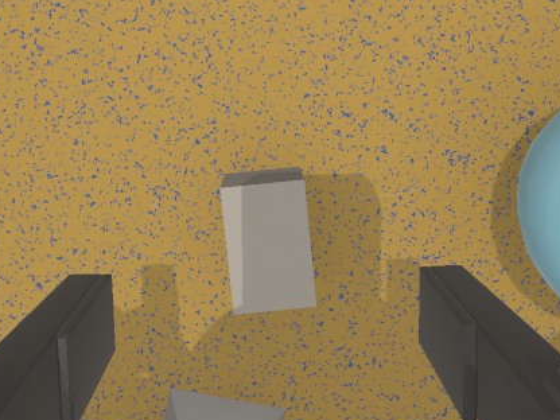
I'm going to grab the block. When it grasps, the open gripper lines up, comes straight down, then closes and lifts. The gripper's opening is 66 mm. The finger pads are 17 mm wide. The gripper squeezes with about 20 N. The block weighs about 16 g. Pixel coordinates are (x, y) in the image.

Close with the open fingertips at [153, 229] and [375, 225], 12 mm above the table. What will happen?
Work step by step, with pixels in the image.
Way in: clear.
The fingers overlap it by 9 mm from their tips.
Width at the pads: 24 mm
Once gripped, the pads press on it head-on.
Weight: about 16 g
Center of mass: [268, 237], 3 mm horizontally from the middle of where it's gripped
The pads can hold that.
Answer: It's held firmly, and lifts cleanly.
